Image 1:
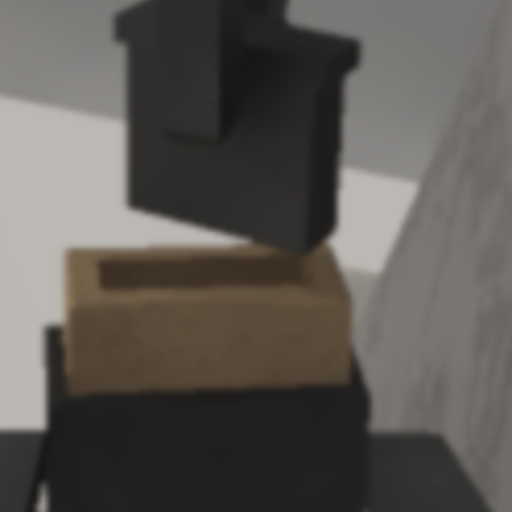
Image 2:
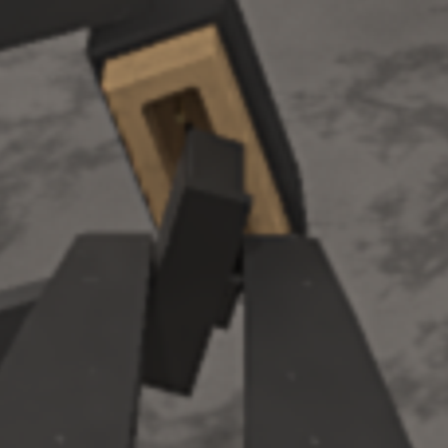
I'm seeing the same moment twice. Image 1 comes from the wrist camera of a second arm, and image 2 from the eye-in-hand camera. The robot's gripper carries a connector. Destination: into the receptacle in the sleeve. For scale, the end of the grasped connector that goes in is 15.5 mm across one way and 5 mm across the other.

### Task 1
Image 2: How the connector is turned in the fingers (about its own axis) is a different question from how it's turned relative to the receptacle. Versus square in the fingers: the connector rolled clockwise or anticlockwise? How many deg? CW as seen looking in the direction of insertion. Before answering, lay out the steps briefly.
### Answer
Across its leading end, its midline runs from (164, 208) to (220, 223)
Square in the fingers, that would run from (163, 215) to (221, 216)
So it's rolled about 15° clockwise
Answer: clockwise, 15°

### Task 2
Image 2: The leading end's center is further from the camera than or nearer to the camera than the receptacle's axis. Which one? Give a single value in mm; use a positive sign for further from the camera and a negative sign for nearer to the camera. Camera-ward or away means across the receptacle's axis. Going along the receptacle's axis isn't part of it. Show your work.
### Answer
Image 2: leading end at (192, 216), receptacle at (199, 175)
Image 1: leading end at (230, 221), receptacle at (205, 272)
Let g be the gap along the axis, d the offset away from image 2's camera, and s the offset to the right in image 2
s ≈ -0.5 mm
In image 2 it looks 3.4 mm out along the axis: 0.37 g + 0.93 d = 3.4
In image 1 it looks 3.7 mm out along the axis: 0.9 g - 0.1 d + 0.42 s = 3.7
Solving: g = 4.5 mm, d = 1.8 mm
Answer: 1.8

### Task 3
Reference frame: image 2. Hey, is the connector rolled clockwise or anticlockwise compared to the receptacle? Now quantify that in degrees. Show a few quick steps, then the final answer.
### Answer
Across its leading end, its midline runs from (164, 208) to (220, 223)
Matched to the receptacle, that would run from (164, 225) to (220, 206)
So it's rolled about 36° clockwise
Answer: clockwise, 36°

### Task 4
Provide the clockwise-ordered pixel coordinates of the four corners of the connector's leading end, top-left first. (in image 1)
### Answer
(122, 209), (157, 186), (339, 233), (307, 259)

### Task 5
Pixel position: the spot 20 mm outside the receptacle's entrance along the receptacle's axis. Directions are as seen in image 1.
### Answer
(212, 17)

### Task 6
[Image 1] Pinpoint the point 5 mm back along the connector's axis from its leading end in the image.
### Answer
(232, 159)

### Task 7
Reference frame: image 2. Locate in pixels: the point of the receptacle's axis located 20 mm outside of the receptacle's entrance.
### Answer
(198, 272)

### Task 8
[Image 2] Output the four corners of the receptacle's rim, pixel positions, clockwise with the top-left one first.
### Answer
(138, 104), (197, 83), (258, 244), (200, 263)

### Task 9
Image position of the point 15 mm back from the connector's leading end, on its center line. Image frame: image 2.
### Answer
(187, 293)

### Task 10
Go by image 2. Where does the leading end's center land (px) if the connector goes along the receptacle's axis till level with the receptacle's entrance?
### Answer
(192, 195)

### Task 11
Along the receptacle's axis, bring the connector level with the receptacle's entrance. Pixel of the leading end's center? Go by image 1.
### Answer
(228, 278)

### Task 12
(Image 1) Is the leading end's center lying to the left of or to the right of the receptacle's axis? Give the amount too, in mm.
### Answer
right, 1.7 mm
